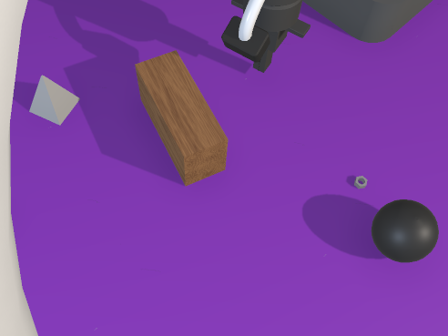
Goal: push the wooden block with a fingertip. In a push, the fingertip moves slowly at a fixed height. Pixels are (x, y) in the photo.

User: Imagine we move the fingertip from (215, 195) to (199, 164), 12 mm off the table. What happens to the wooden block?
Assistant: It slides along with almost no turn.
